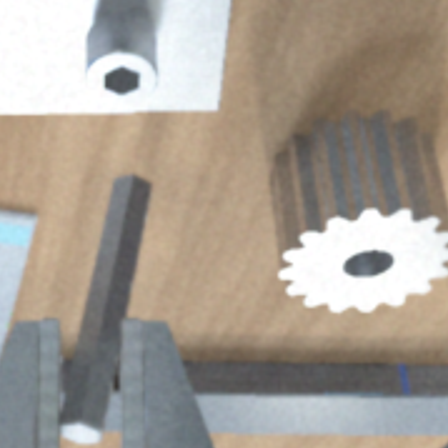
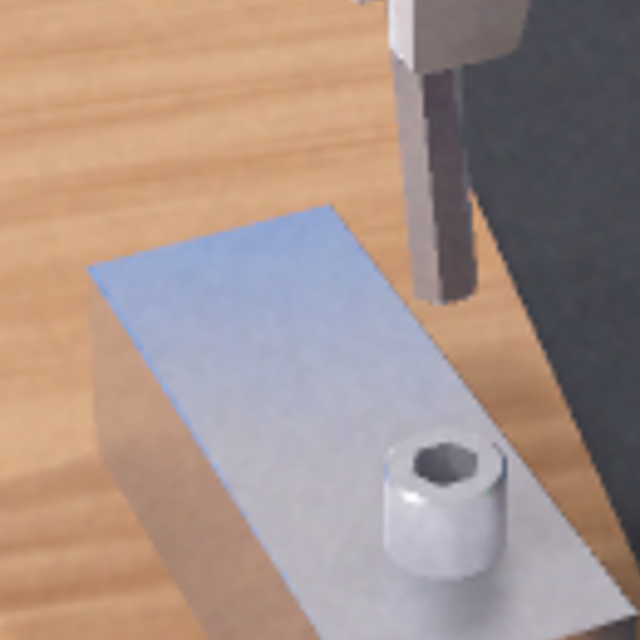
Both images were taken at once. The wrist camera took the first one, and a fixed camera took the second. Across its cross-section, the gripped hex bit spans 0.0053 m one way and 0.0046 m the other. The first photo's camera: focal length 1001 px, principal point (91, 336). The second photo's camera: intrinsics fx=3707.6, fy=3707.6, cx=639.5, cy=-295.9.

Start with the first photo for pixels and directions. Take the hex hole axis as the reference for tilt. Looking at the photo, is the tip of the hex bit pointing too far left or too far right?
It's pointing too far right.

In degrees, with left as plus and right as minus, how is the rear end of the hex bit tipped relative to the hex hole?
+11°

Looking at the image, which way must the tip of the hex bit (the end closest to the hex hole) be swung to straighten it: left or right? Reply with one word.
left

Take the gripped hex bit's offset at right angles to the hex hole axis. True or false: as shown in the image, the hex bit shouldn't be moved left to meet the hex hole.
False
